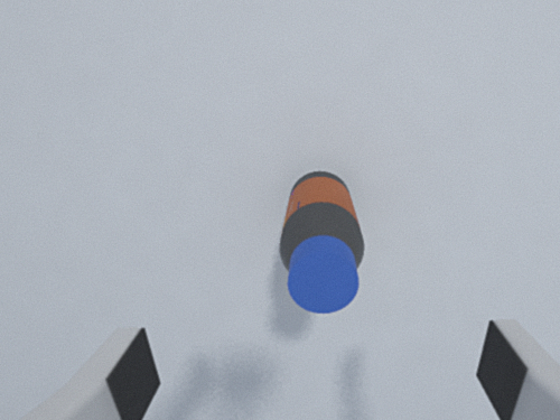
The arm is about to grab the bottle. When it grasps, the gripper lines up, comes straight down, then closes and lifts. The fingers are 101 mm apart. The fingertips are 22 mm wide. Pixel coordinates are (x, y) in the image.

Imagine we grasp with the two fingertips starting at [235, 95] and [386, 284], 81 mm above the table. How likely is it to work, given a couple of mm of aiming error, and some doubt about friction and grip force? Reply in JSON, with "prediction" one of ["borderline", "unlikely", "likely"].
{"prediction": "borderline"}
